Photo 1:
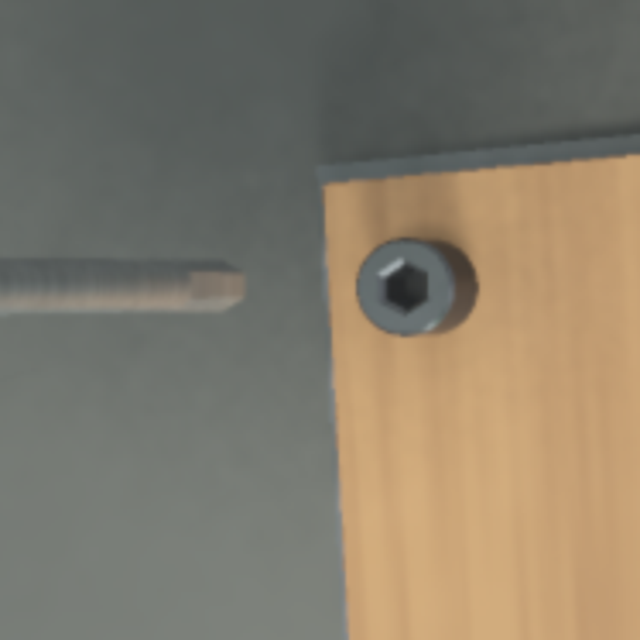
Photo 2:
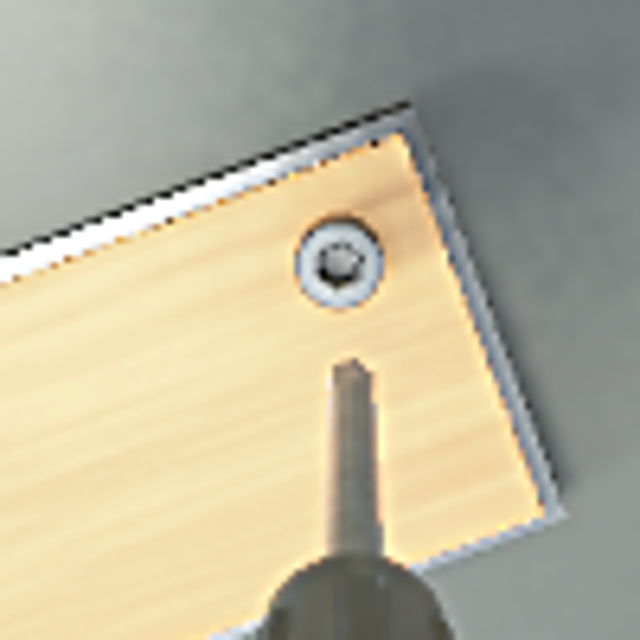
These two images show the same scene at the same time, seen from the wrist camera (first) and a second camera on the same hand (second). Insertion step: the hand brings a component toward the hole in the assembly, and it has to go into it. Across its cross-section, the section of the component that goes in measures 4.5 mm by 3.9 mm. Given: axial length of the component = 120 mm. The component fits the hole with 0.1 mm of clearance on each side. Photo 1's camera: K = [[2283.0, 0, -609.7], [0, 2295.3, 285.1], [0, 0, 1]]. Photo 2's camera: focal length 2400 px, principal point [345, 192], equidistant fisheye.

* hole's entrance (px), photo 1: [402, 287]
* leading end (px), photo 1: [224, 285]
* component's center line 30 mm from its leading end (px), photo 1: [42, 285]
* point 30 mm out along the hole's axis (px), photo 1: [264, 287]
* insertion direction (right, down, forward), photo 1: [0.74, 0.00, 0.67]
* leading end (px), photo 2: [351, 379]
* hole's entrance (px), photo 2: [339, 266]
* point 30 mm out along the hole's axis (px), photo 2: [338, 315]
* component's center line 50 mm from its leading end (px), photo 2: [352, 518]
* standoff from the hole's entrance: 45 mm
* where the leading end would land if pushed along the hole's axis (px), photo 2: [350, 296]
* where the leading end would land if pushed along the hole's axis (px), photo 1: [439, 285]
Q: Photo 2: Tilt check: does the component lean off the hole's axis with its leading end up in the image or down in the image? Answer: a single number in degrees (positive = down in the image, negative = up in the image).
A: 0.0
